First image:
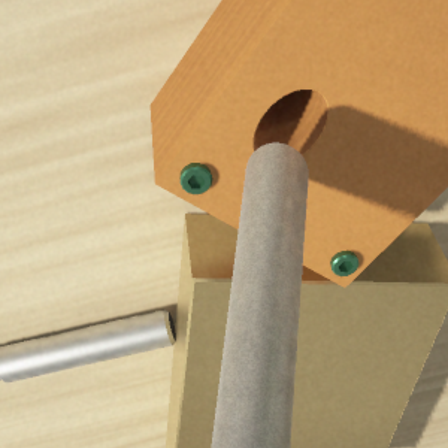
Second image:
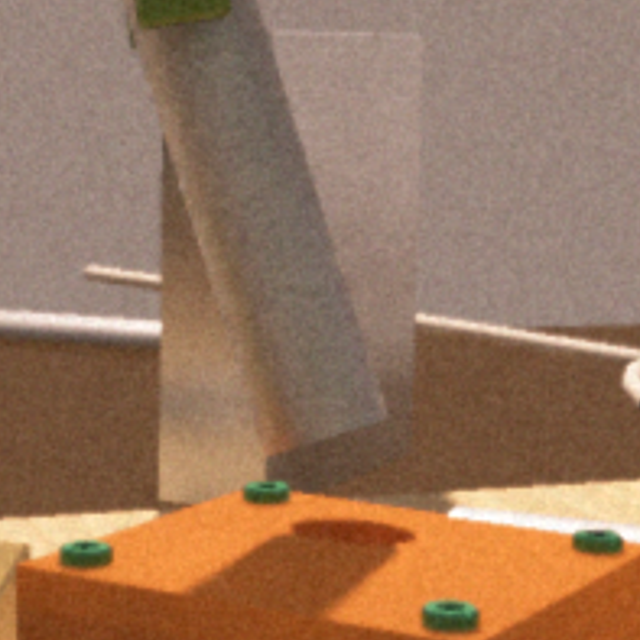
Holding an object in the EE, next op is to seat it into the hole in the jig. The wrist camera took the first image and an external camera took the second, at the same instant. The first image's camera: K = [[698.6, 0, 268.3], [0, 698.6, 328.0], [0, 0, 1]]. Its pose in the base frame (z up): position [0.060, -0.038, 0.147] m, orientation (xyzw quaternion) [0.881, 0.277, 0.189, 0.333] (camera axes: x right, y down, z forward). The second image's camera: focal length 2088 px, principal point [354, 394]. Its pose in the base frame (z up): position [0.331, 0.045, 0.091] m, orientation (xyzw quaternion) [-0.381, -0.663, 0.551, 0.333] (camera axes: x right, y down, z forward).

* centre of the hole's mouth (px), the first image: [290, 128]
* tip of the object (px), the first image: [277, 175]
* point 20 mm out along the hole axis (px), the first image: [311, 189]
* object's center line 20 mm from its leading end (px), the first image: [267, 271]
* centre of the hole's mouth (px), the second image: [352, 530]
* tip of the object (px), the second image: [327, 437]
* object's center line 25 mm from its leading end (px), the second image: [266, 242]
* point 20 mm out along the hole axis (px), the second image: [356, 368]
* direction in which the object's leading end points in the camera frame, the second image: [0.30, 0.95, -0.01]
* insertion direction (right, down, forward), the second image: [-0.02, 0.99, 0.17]
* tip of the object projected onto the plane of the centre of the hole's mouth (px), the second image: [325, 523]
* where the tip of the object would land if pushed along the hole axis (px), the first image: [268, 144]

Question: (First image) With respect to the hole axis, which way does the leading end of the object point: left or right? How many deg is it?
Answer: 17 degrees right

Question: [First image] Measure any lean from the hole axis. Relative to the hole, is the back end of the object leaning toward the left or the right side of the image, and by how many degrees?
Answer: Toward the left side, 17 degrees

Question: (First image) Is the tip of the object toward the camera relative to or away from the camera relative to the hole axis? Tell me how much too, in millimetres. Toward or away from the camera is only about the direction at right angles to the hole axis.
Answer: 1.4 mm away

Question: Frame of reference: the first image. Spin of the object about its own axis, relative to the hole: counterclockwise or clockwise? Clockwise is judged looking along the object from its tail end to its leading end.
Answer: counterclockwise

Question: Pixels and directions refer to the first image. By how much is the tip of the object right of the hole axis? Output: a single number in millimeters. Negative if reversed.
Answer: -4.8

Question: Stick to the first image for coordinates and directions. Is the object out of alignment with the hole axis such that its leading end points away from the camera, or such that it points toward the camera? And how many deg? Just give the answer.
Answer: 13 degrees toward

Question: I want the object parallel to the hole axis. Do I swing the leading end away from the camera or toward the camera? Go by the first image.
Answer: away
